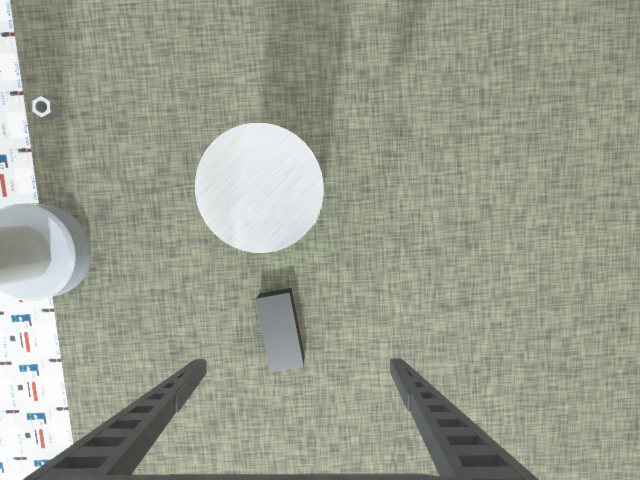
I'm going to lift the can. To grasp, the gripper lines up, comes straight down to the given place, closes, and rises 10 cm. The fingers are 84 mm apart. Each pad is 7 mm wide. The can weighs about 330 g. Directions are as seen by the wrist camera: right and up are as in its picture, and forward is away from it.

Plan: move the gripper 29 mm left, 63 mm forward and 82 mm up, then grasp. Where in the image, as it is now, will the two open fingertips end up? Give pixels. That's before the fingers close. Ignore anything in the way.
(203, 205) and (324, 204)

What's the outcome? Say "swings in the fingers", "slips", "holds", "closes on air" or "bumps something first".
holds

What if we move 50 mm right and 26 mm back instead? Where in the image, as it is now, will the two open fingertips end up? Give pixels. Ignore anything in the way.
(313, 400) and (546, 399)

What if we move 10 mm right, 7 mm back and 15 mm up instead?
(223, 340) and (417, 339)
